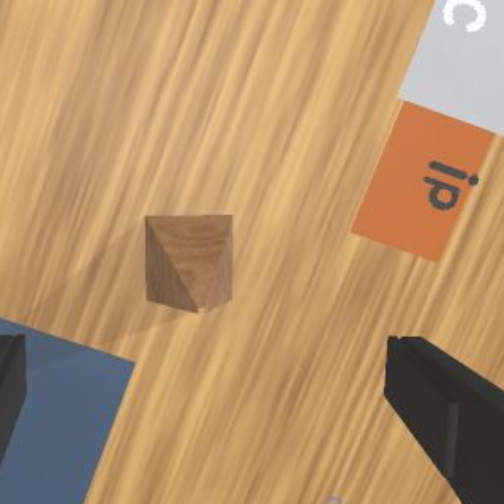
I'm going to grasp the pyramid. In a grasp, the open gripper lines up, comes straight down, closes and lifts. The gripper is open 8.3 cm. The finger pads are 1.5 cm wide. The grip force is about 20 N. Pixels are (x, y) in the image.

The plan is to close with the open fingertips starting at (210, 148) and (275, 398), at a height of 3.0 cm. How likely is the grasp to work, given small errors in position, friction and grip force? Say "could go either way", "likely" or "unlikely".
unlikely
